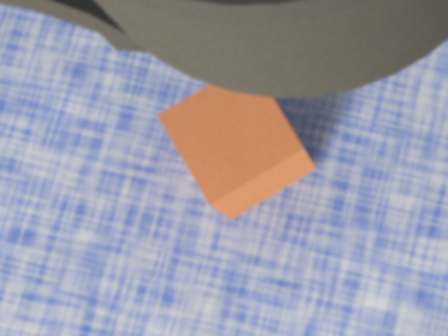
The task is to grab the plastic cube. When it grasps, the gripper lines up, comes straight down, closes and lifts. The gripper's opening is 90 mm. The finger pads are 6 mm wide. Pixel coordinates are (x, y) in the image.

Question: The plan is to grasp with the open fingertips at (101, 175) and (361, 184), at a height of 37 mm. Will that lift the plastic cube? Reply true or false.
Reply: false
